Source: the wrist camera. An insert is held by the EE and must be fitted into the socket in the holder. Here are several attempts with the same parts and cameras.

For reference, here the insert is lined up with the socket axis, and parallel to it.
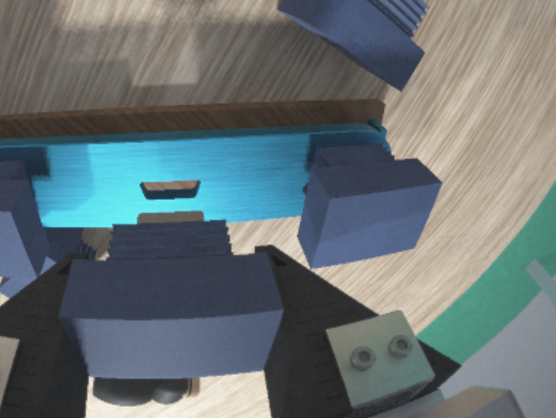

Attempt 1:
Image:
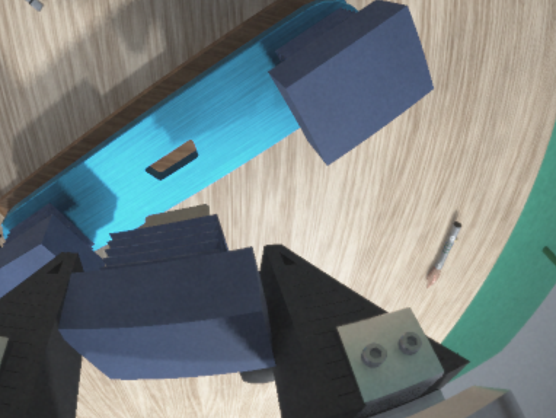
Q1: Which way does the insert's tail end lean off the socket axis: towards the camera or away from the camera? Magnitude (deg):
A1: Away, 3 deg
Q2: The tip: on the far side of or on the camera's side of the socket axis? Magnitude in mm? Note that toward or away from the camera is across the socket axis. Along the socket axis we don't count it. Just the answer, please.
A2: Far side, 5.0 mm
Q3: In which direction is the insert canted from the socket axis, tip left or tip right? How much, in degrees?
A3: Right, 6 deg
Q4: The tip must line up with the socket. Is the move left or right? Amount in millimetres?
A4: Left, 0.5 mm
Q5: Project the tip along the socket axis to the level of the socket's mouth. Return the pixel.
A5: [175, 173]

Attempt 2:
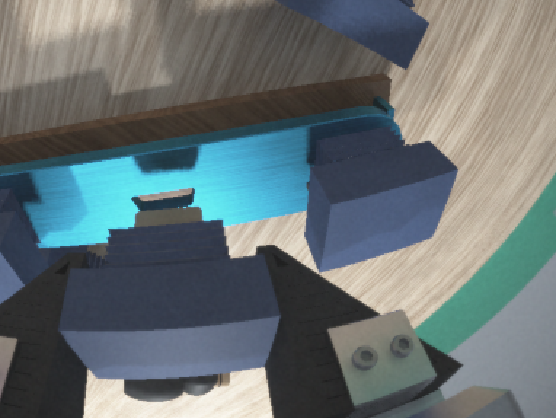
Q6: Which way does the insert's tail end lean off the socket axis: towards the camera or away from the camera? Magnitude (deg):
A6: 0 deg
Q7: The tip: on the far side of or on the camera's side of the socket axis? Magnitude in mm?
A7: Camera's side, 1.3 mm
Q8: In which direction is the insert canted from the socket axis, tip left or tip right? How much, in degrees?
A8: 0 deg
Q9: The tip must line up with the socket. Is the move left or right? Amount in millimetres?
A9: Left, 1.3 mm
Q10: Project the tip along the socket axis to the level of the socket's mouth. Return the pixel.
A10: [168, 198]

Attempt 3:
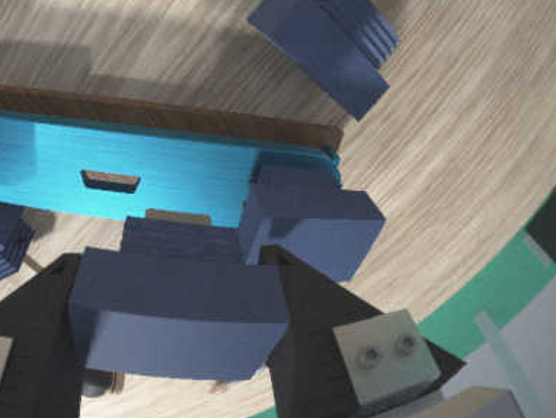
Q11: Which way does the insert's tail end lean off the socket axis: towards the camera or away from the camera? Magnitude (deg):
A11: 0 deg
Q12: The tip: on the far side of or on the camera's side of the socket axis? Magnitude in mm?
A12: Far side, 0.3 mm
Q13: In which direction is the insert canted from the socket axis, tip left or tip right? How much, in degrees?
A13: Right, 3 deg
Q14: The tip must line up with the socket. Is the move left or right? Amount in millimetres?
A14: Left, 22.4 mm
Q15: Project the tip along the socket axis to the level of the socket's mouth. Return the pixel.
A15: [176, 189]

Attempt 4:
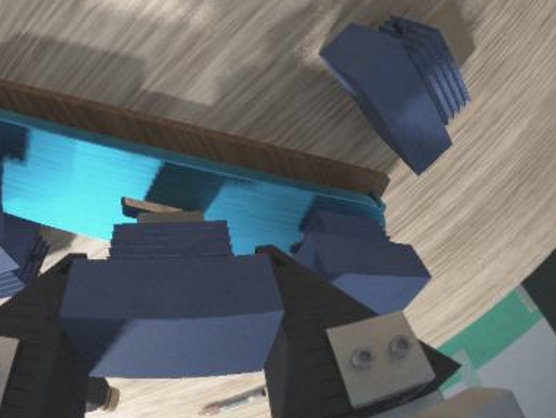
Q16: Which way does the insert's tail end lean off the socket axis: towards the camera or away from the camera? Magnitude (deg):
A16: 0 deg
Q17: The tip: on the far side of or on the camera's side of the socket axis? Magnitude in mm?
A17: Far side, 0.8 mm
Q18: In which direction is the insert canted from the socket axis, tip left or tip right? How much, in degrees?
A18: Left, 3 deg
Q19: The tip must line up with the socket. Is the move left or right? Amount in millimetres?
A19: Left, 5.8 mm
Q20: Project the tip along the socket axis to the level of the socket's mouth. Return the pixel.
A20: [171, 217]

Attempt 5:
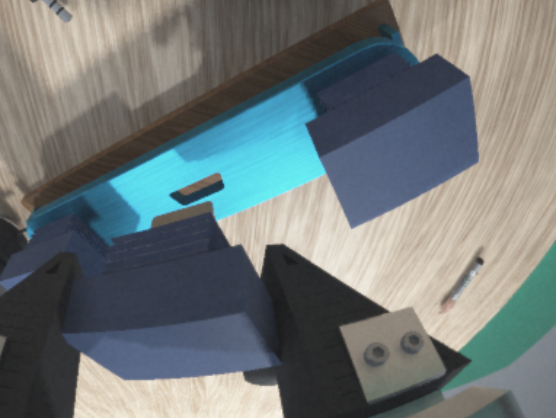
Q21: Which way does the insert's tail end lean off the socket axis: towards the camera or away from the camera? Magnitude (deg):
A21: Towards, 1 deg
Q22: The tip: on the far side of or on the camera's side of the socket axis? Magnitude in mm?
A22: Camera's side, 4.4 mm
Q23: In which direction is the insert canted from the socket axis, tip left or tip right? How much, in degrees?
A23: Left, 1 deg
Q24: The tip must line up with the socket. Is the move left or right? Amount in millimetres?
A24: Right, 3.3 mm
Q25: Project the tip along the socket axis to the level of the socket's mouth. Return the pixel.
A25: [189, 180]

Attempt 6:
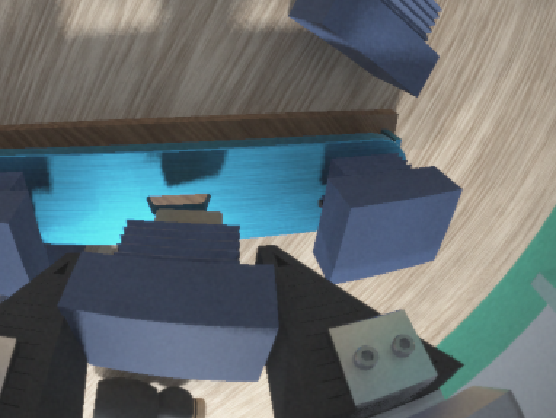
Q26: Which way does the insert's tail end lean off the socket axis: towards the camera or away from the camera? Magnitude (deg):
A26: Away, 5 deg
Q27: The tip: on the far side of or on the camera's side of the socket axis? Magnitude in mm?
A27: 0.0 mm
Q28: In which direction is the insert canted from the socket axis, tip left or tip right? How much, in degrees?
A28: Right, 9 deg
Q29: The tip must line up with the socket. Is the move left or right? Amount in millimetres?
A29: Left, 3.1 mm
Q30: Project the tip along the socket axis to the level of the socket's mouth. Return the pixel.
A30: [188, 204]

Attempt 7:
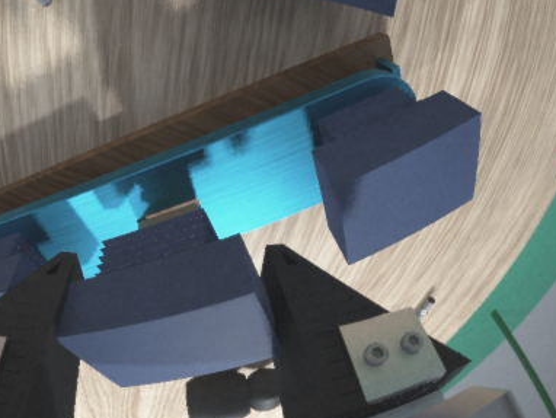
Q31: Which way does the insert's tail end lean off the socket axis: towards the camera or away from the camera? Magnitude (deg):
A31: 0 deg
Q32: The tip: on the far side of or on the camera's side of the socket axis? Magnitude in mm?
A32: 0.0 mm
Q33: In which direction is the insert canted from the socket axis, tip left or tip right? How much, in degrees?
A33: 0 deg
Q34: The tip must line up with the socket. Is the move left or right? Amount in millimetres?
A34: 0.0 mm
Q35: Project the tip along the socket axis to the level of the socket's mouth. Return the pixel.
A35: [171, 218]
